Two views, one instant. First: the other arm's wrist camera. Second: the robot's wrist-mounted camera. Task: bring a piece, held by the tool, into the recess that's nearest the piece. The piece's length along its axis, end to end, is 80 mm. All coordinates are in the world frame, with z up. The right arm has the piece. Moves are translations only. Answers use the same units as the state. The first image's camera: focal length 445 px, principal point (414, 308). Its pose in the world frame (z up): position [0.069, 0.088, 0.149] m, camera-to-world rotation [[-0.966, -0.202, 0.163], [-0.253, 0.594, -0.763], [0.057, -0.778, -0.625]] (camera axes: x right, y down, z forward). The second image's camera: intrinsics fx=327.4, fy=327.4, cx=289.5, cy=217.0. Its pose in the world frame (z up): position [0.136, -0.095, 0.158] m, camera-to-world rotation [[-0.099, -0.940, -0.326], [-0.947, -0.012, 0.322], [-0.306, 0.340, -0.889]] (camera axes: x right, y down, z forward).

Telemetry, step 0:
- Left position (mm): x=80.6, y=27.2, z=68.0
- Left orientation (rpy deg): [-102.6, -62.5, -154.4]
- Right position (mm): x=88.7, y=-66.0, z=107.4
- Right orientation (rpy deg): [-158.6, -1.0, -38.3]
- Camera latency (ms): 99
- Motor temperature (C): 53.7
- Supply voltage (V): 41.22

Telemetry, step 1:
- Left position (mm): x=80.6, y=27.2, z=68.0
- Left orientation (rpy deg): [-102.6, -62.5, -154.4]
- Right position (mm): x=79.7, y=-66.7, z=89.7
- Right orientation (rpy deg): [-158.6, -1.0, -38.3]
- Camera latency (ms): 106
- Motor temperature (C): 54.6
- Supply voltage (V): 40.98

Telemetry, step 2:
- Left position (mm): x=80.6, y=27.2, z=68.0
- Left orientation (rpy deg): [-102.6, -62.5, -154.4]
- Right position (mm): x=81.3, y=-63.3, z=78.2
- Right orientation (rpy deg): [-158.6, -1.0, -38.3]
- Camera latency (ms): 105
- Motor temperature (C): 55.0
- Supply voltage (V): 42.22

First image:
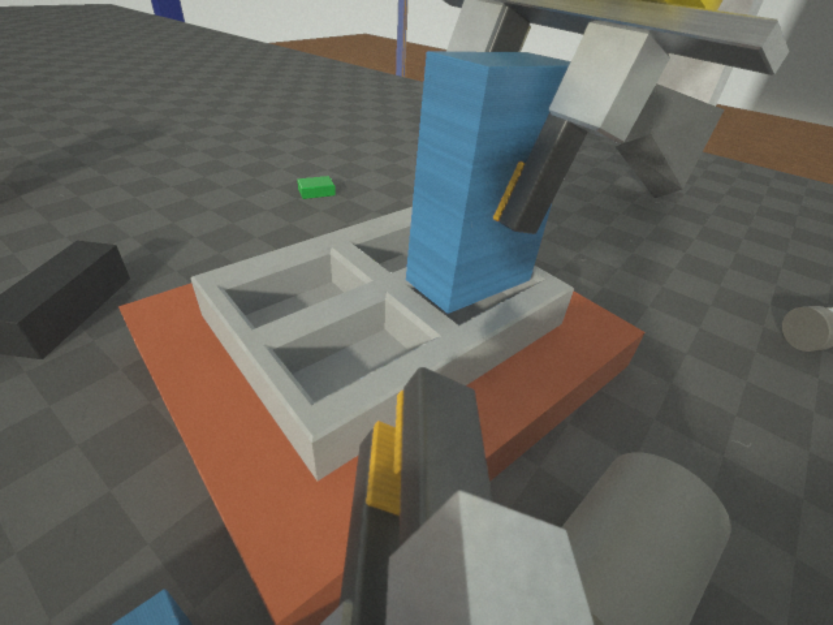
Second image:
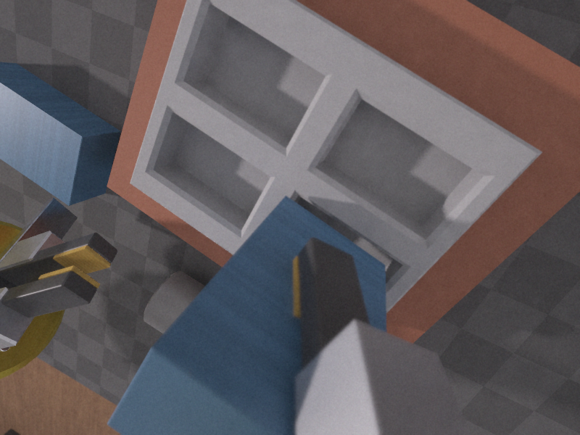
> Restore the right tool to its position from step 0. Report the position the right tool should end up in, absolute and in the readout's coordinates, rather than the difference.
x=88.7, y=-66.0, z=107.4
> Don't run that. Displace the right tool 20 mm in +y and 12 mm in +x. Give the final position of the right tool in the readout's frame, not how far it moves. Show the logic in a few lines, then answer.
Now at x=81.3, y=-63.3, z=78.2
Move by x=12.0, y=20.0, z=0.0
x: 81.3 + 12.0 = 93.3
y: -63.3 + 20.0 = -43.3
z: 78.2 + 0.0 = 78.2
=> x=93.3, y=-43.3, z=78.2
